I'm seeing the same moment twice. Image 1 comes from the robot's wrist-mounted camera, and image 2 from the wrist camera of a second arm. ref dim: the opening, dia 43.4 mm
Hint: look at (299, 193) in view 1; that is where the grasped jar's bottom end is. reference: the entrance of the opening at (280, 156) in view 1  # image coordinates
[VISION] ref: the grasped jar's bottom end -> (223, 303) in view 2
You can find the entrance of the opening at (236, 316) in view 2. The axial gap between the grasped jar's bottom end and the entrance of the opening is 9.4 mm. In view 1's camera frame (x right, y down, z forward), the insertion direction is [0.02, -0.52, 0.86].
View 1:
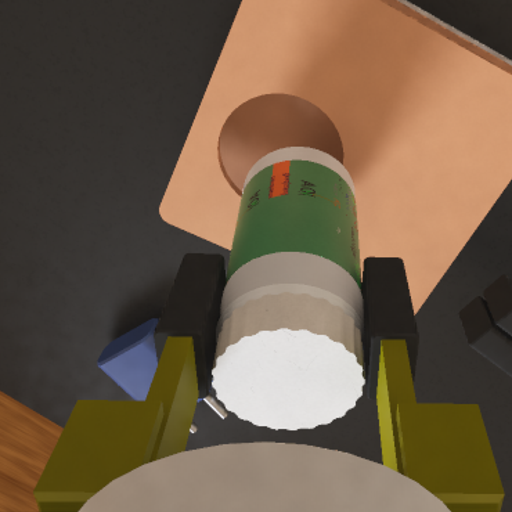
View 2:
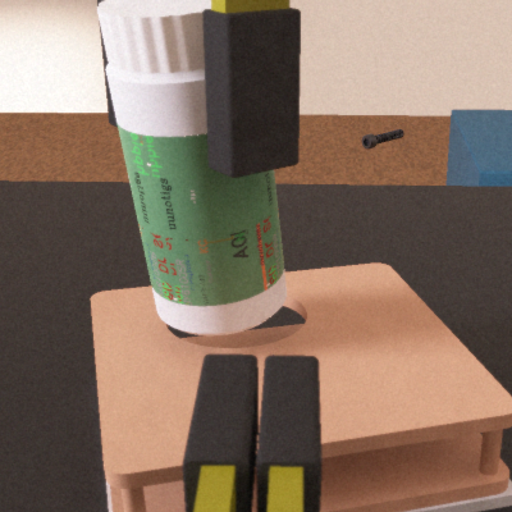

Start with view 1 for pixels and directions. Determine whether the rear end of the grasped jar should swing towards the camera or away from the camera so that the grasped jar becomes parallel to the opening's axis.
towards
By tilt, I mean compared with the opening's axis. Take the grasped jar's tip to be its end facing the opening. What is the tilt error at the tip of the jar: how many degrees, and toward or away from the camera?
7° toward the camera
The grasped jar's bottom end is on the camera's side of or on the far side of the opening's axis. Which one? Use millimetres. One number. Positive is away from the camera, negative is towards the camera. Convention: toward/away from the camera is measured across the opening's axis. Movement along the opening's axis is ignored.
7.7
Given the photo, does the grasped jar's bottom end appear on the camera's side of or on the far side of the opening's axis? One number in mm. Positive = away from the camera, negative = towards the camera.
7.7
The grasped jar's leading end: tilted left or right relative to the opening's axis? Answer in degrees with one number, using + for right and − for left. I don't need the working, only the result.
-4
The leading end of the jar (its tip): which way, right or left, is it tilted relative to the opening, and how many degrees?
Left, 4°
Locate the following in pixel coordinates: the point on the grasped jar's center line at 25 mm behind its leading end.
(297, 237)
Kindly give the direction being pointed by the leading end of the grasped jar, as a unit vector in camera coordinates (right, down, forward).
[-0.03, -0.62, 0.78]
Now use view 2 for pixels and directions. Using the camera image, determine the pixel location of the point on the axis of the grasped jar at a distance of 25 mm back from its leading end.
(210, 225)
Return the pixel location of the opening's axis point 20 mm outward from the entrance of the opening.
(233, 254)
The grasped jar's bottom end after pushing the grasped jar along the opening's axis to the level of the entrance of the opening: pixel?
(224, 332)
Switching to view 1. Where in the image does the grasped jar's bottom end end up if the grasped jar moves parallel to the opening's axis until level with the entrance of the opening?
(301, 182)
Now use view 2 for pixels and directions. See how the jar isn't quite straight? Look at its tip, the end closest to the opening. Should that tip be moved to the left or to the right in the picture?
Left
